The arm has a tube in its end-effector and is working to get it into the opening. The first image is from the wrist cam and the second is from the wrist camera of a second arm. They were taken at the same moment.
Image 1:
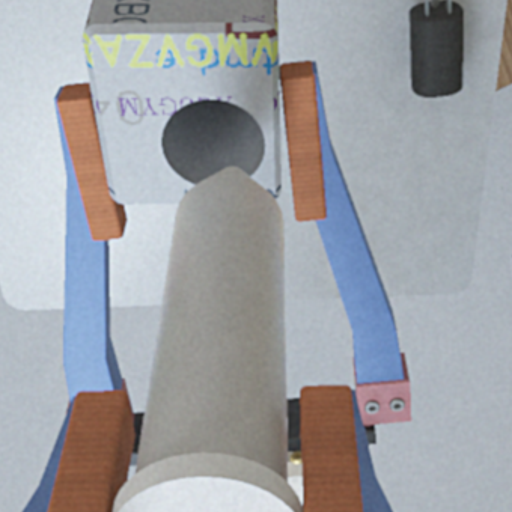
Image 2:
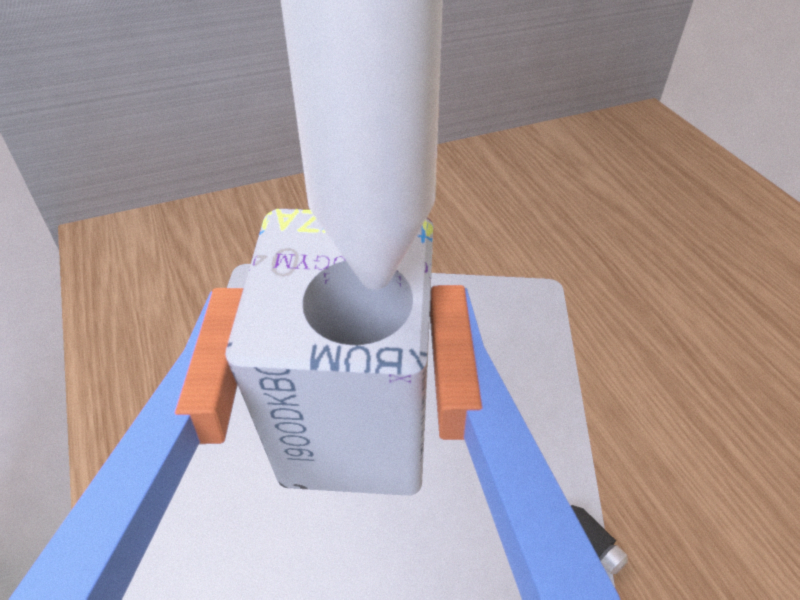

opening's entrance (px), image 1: (213, 145)
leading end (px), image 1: (232, 177)
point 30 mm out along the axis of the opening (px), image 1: (208, 217)
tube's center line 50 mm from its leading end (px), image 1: (225, 292)
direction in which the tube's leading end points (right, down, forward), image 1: [-0.03, -0.64, 0.77]
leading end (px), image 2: (375, 279)
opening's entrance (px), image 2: (357, 299)
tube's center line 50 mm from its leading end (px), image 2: (365, 61)
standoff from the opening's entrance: 11 mm
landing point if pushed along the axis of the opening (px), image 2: (377, 308)
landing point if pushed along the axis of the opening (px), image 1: (233, 153)
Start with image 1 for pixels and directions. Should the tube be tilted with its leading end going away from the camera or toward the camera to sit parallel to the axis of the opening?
toward
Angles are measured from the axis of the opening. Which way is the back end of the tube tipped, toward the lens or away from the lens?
Toward the lens
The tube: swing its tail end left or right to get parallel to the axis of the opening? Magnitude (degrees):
right, 1 degree
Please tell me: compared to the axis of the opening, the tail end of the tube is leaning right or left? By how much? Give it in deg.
left, 1 degree
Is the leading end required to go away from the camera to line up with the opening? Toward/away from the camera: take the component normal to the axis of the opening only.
no
